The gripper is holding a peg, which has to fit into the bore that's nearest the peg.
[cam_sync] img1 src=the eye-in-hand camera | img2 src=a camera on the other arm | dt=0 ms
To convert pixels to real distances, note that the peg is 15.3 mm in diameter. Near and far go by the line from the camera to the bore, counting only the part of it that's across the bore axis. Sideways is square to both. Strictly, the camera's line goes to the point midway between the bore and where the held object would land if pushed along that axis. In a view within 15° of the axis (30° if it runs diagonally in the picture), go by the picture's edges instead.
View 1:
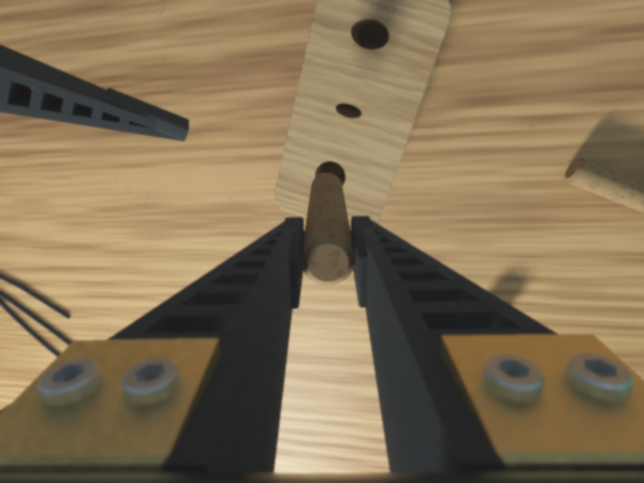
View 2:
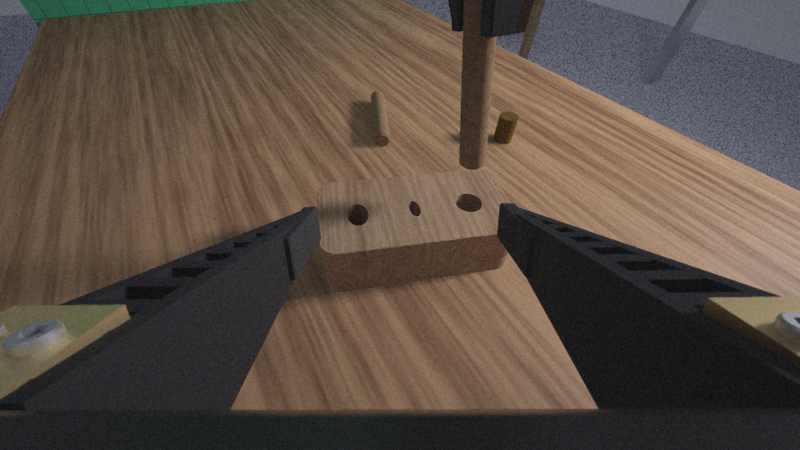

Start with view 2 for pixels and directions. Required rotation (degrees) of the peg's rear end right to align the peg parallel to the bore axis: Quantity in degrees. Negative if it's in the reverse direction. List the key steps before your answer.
Leading end at [472, 164]
50 mm back along its center line: [477, 75]
If it were straight, that would be at [493, 80]
The difference has a component of 16.9 px left
At about 2.07 px/mm, that's 16.9 / 2.07 = 8.2 mm
Its rear end leans asin(8.2 / 50) = 9° that way, so its leading end points right
=> 9

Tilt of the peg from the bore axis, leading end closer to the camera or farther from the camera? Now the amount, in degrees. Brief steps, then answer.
If it were straight, the peg would be seen about 55° from end-on
It's seen about 60° from end-on
Its rear end leans 60 - 55 = 5° farther from the camera, so its leading end points closer to the camera
=> closer, 5 degrees

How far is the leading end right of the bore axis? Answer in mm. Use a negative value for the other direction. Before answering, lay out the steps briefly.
Leading end at [472, 164], bore at [468, 202]
Gap along the axis ≈ 29.1 mm
Pushed straight in, it lands at [463, 200]
Its miss has a component of 5.8 px left
Scale that way ≈ 1.54 px/mm
Offset = 5.8 / 1.54 = 3.8 mm
=> -3.8
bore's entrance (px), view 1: [330, 176]
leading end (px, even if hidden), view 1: [326, 187]
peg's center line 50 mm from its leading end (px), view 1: [327, 217]
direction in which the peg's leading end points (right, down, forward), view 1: [0.02, -0.35, 0.94]
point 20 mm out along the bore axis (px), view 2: [475, 178]
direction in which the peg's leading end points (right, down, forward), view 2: [0.09, 0.76, 0.64]
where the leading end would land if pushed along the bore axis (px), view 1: [335, 172]
